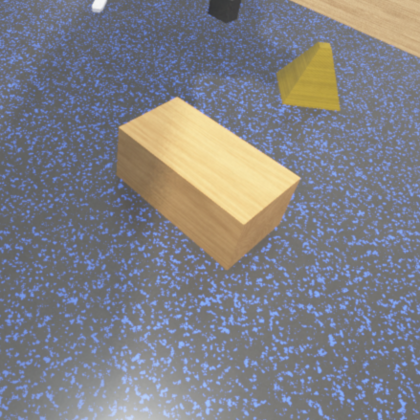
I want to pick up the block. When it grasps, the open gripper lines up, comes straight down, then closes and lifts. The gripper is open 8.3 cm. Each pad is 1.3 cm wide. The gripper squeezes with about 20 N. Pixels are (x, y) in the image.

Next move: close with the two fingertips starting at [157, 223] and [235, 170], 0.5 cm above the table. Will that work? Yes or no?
Yes
